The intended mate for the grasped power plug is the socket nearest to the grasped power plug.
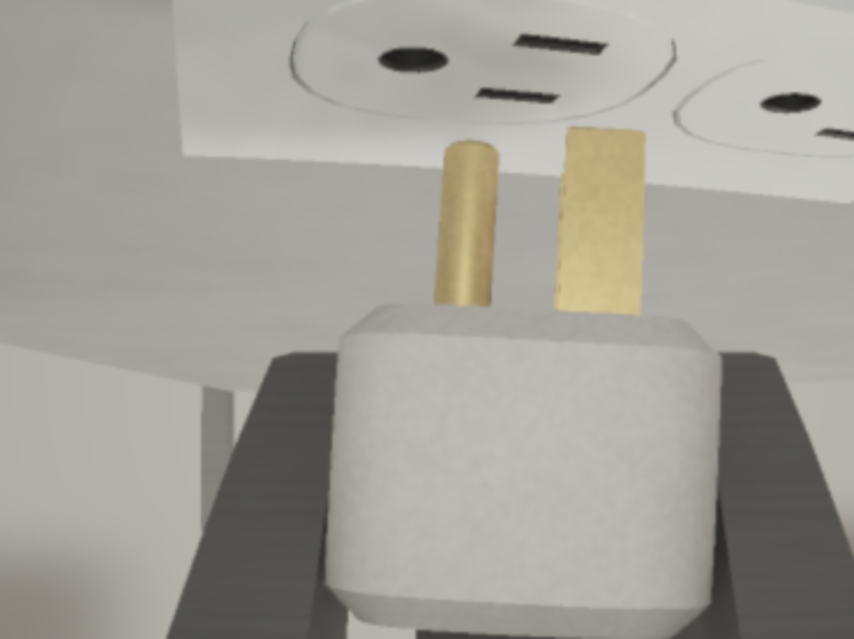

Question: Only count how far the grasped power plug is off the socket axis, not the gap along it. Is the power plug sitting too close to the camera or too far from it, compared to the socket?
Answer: Too far
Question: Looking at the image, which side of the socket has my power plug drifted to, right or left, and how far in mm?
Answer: Right, 5.1 mm
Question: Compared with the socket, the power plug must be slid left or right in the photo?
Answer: Left
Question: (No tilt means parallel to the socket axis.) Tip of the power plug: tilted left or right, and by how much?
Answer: Right by 4°
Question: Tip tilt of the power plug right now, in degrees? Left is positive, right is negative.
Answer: -4°
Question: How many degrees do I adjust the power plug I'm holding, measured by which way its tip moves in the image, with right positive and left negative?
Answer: -4°
